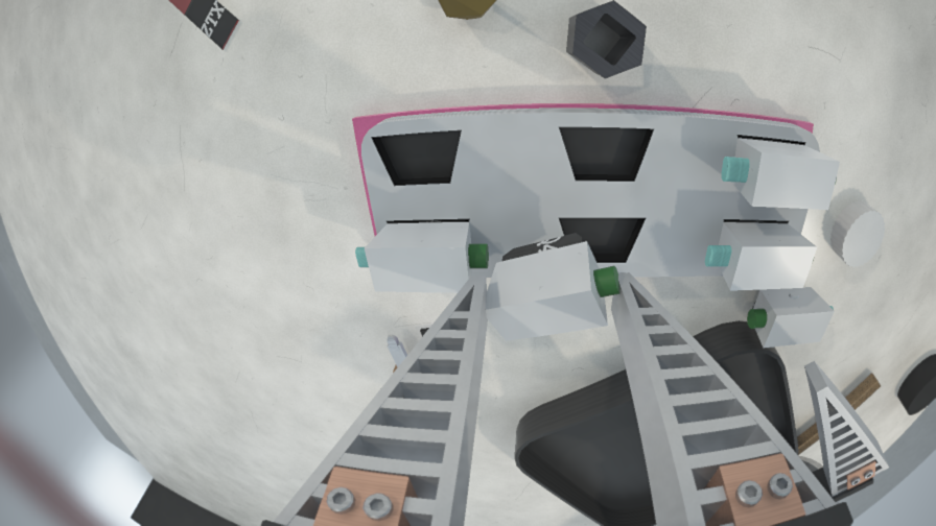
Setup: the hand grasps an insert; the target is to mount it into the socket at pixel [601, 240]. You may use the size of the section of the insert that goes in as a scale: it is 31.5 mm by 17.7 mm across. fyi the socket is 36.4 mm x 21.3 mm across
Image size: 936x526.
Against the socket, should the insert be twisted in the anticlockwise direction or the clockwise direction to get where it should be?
clockwise

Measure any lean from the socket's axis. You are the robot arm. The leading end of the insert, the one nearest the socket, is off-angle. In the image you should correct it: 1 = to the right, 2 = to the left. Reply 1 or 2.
2

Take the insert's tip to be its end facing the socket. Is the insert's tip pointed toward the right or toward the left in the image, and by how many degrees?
Toward the right, 8°

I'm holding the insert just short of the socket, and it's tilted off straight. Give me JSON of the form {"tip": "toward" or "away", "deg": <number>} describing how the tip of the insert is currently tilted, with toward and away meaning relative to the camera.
{"tip": "toward", "deg": 14}

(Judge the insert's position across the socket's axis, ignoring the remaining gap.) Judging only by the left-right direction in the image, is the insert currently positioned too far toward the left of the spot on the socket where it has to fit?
Yes

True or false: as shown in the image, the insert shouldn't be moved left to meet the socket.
True
